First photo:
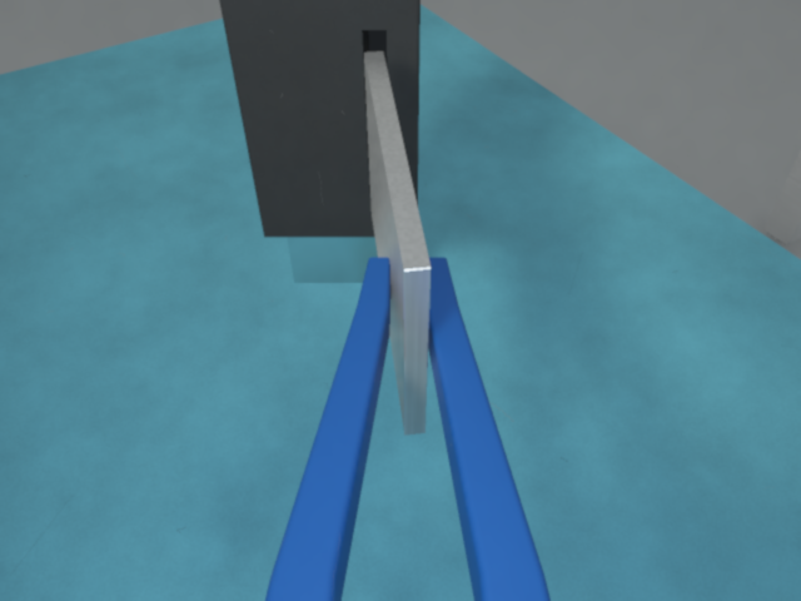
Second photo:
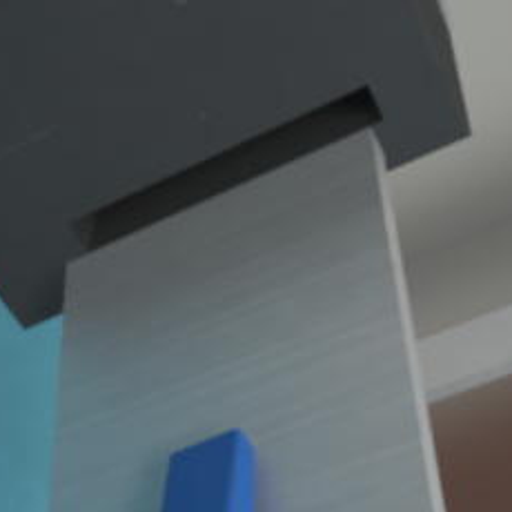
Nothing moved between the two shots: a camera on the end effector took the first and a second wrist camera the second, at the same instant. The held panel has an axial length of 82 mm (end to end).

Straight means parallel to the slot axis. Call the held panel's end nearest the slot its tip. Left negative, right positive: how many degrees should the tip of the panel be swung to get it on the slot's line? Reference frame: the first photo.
7°

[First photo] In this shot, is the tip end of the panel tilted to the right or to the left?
It's tilted to the left.

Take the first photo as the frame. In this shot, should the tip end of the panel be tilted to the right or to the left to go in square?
It should be tilted to the right.
